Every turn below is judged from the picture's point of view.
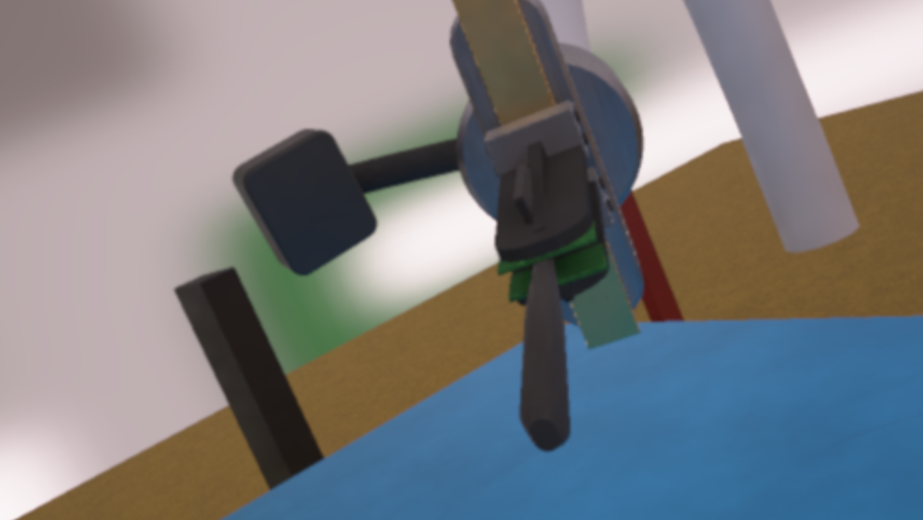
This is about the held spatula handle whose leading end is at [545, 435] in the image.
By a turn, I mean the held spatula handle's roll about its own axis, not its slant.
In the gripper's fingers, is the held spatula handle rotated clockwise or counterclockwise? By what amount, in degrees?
Counterclockwise, 5 deg
